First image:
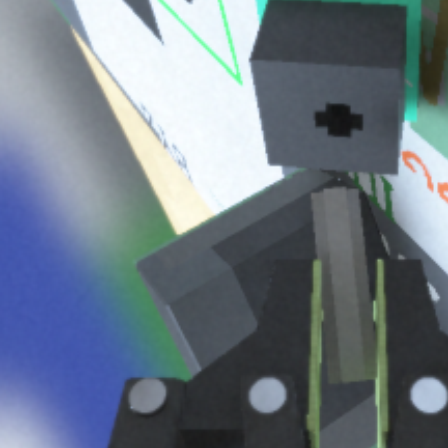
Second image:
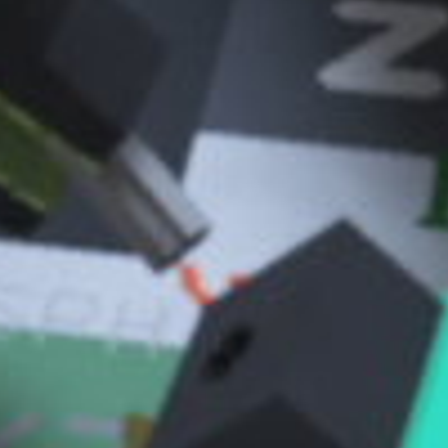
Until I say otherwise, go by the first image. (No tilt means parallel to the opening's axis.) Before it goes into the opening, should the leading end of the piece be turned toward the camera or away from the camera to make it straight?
away
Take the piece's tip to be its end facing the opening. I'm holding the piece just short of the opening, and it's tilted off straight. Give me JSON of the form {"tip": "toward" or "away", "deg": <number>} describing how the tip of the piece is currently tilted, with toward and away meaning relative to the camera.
{"tip": "toward", "deg": 24}
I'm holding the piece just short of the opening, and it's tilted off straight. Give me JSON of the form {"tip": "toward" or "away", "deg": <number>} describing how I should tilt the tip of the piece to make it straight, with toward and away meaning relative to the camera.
{"tip": "away", "deg": 24}
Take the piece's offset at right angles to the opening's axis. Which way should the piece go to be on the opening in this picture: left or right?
left
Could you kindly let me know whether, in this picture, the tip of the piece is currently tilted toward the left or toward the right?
The tip is tilted toward the left.
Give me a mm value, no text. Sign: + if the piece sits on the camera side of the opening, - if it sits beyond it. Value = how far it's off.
-8
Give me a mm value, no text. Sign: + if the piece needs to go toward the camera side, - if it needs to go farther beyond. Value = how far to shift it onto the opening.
8
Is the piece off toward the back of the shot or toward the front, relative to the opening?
Toward the back
